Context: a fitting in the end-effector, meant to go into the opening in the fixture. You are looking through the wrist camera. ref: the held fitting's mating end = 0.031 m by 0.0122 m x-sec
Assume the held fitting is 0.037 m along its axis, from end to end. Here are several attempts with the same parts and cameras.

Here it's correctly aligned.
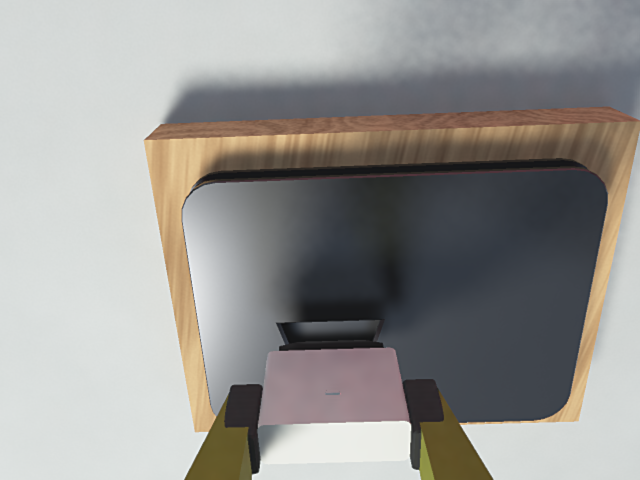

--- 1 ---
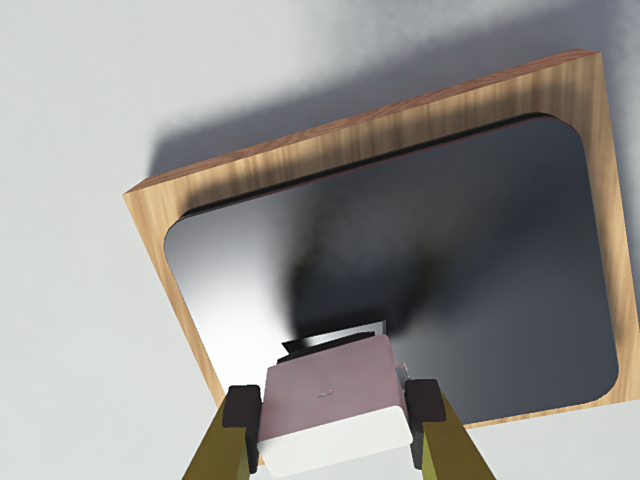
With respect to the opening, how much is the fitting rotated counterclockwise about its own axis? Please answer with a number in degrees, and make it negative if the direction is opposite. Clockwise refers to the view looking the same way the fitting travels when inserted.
+2
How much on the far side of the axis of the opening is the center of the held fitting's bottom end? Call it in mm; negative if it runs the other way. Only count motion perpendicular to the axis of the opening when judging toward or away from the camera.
-1
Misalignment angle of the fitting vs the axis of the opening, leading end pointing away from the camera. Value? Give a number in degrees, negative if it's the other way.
-3
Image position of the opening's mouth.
[338, 351]
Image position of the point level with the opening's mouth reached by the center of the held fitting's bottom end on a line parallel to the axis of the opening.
[331, 348]

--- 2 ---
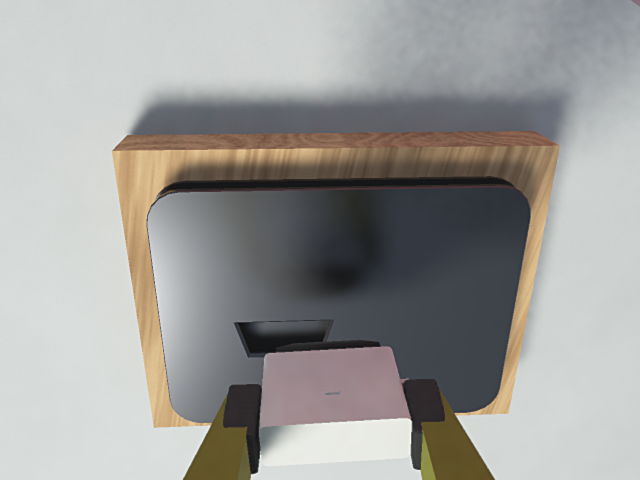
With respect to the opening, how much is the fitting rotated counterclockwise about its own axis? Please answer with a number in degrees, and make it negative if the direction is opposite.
+3
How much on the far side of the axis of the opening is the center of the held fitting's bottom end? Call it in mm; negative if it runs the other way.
-7
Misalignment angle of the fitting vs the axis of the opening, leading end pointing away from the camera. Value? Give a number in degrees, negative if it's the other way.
0
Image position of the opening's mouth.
[284, 338]
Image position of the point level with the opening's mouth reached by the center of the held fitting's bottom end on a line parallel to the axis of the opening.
[323, 318]
